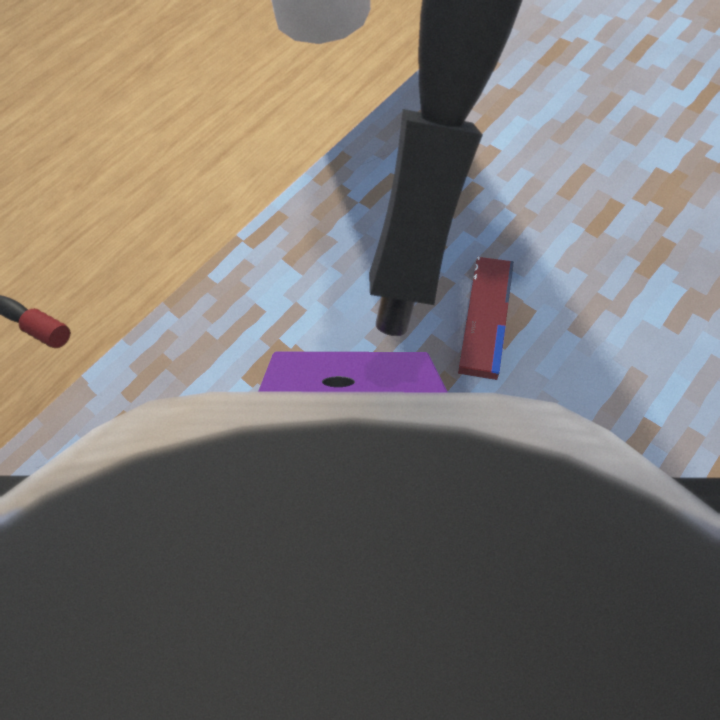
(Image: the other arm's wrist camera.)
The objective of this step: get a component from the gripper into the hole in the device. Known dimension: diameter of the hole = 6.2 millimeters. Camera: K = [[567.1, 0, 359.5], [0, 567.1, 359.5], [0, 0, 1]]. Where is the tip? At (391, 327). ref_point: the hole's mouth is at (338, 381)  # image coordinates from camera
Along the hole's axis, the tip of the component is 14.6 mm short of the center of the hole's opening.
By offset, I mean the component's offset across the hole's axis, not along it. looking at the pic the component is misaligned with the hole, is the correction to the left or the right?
to the left
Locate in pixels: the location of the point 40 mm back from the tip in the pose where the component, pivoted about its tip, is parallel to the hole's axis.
(398, 58)
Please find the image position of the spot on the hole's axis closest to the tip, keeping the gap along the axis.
(338, 308)
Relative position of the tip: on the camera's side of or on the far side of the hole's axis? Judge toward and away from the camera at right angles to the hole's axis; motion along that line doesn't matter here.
camera's side
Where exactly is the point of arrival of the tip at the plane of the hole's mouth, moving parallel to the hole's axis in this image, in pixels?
(388, 409)
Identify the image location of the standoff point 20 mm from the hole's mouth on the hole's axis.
(338, 280)
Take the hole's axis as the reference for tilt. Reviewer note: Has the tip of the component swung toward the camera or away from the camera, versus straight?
The tip has swung 16° away from the camera.
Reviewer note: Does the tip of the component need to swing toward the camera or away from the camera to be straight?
The tip needs to swing 16° toward the camera.
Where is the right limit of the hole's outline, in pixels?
(354, 381)
